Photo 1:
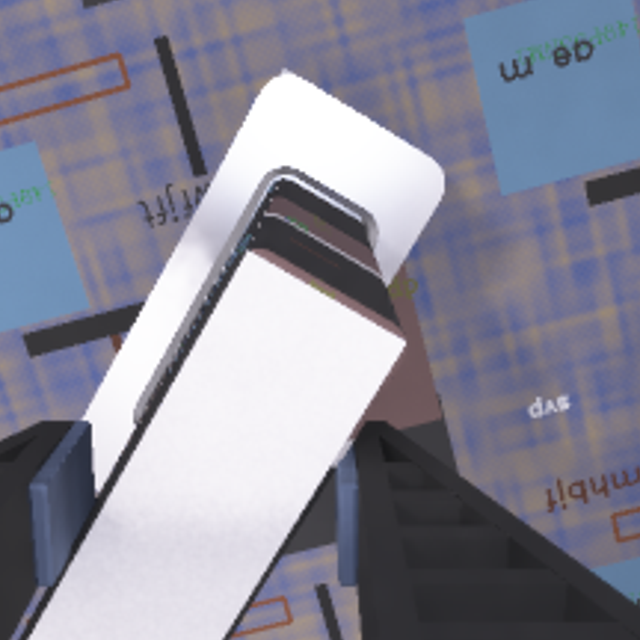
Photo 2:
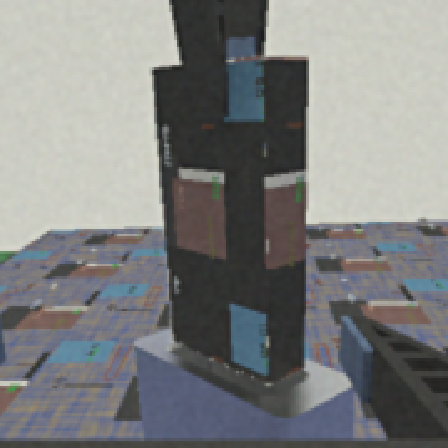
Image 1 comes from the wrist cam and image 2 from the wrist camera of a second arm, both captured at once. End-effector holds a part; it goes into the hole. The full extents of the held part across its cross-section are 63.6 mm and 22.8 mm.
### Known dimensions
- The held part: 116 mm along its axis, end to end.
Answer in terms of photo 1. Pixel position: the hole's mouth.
[252, 327]
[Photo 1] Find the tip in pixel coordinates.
[251, 327]
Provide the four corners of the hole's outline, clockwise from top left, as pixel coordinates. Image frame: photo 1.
[278, 168], [376, 226], [229, 475], [134, 423]
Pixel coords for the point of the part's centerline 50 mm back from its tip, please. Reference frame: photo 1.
[235, 383]
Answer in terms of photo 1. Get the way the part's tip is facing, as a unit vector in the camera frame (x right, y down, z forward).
[0.00, -0.29, 0.96]
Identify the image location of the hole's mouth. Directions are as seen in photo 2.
[233, 360]
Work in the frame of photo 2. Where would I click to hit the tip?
[234, 354]
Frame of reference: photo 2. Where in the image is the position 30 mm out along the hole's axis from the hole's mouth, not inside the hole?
[231, 295]
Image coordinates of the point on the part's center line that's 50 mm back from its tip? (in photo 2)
[230, 240]
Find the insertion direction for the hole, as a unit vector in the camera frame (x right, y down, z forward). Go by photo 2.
[0.04, 0.93, 0.36]
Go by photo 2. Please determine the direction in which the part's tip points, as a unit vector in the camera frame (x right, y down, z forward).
[0.04, 0.93, 0.36]
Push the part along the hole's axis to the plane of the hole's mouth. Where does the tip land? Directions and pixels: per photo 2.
[235, 360]
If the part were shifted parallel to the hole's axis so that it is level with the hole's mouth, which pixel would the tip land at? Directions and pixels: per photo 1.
[252, 325]
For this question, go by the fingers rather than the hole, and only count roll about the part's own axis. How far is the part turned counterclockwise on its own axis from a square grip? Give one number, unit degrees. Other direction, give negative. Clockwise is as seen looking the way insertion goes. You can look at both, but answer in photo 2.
-30
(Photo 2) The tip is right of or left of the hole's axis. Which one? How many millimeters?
right, 1 mm
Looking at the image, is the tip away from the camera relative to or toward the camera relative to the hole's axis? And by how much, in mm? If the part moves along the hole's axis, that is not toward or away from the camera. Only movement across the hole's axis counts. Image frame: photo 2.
0 mm
